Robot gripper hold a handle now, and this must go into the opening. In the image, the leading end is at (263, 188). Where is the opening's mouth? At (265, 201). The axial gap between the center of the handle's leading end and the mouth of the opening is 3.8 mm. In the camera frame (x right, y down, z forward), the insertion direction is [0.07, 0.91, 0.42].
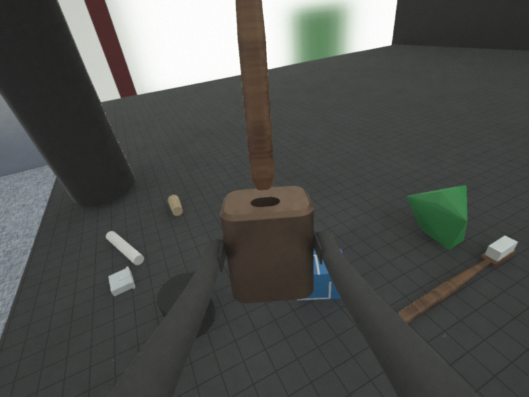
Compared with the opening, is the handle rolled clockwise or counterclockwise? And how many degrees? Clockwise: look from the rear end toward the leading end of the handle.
Clockwise, 2°
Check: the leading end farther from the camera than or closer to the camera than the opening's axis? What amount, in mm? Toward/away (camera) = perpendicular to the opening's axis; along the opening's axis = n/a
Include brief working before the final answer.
Leading end at (263, 188), opening at (265, 201)
Gap along the axis ≈ 3.8 mm
Pushed straight in, it lands at (264, 197)
Its miss has a component of 4.3 px farther from the camera
Scale that way ≈ 1.16 px/mm
Offset = 4.3 / 1.16 = 3.7 mm
Answer: Farther, 3.7 mm
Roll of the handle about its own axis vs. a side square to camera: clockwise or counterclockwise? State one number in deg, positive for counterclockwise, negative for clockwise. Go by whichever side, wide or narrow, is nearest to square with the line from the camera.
-2
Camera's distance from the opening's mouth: 10.0 cm
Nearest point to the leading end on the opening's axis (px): (264, 192)
